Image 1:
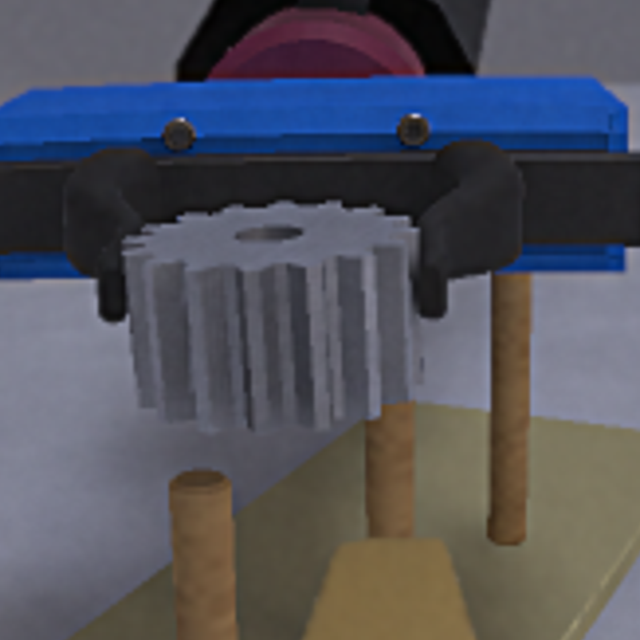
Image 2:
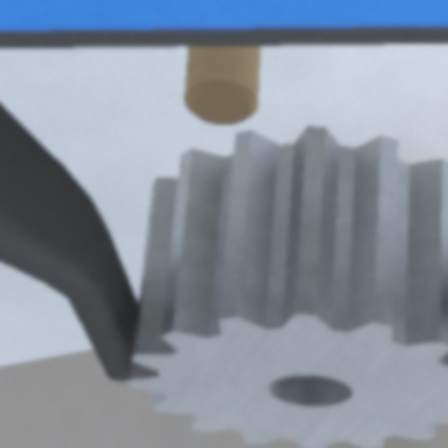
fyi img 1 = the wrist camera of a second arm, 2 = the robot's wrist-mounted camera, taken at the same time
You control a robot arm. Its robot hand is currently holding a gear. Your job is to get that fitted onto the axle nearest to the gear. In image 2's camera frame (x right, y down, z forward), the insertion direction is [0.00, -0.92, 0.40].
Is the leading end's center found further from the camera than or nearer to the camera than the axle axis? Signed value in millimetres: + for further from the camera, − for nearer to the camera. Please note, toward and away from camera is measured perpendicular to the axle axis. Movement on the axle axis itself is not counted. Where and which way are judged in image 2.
0.6
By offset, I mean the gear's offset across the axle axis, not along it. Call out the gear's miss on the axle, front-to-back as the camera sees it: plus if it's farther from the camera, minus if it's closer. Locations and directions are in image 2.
+0.6 mm
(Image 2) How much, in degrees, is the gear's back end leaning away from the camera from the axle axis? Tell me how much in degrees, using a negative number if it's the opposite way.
2
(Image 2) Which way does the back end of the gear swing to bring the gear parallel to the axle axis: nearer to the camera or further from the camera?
Nearer
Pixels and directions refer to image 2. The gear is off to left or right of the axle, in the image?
Right
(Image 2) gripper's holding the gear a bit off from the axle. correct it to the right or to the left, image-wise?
to the left
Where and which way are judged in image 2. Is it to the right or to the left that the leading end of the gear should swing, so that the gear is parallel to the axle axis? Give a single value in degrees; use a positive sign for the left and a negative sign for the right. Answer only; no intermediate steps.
2
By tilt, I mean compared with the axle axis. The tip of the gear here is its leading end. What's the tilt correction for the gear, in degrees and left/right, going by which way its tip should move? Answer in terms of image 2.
2° left
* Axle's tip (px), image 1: (199, 478)
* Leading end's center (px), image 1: (279, 385)
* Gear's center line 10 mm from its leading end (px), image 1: (273, 301)
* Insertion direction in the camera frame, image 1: [0.05, 0.93, 0.37]
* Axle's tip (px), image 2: (221, 108)
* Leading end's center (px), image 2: (319, 221)
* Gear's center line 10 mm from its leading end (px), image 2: (314, 313)
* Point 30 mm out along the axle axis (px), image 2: (204, 381)
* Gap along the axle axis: 12.1 mm
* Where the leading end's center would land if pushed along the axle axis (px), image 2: (322, 118)
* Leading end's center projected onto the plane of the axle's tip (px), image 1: (282, 483)
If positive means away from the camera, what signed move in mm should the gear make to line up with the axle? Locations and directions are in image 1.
+2.9 mm
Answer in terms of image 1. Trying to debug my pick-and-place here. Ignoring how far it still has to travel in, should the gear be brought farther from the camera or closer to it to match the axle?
Farther
